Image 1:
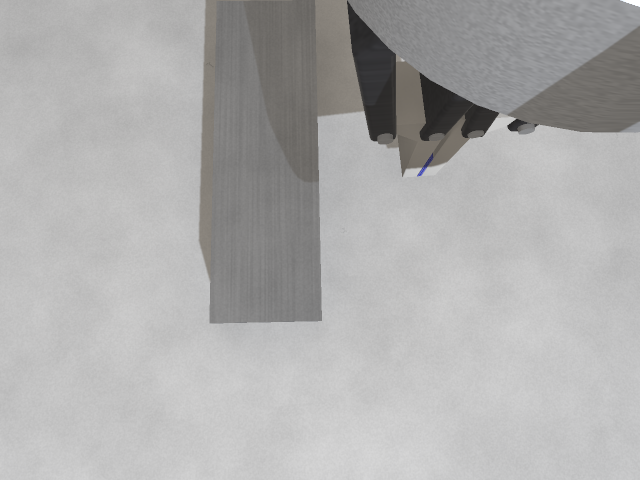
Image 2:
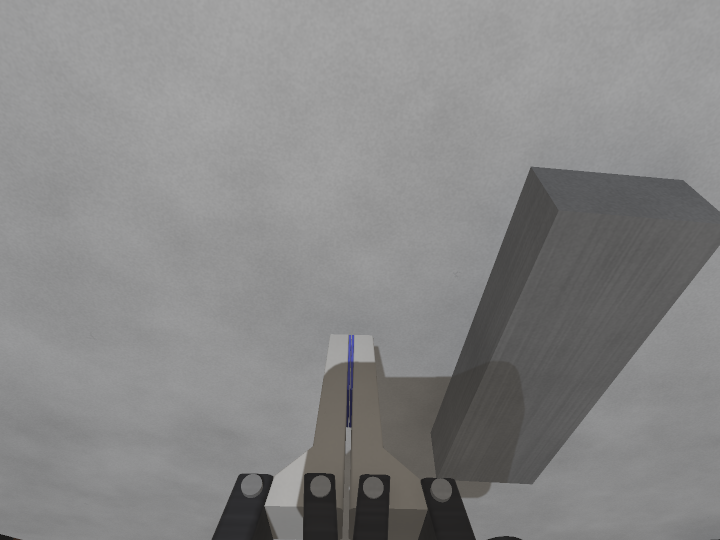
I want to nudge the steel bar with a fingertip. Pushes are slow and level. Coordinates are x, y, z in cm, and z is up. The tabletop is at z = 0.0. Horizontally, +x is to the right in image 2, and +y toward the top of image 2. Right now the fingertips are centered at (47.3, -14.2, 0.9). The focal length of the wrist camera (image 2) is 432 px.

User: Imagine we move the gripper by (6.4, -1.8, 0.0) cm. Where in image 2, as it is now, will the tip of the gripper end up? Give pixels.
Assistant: (536, 389)

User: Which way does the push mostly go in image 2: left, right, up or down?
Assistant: right

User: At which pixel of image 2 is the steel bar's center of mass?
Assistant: (531, 363)

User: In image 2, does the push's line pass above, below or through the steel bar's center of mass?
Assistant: Below it

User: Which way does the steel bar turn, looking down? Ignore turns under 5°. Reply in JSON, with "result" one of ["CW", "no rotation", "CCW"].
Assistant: {"result": "CCW"}

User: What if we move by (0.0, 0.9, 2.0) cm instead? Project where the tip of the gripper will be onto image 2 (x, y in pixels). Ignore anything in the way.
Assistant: (348, 393)

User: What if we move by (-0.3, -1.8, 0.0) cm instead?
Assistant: (343, 388)

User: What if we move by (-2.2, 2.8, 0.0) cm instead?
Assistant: (269, 290)
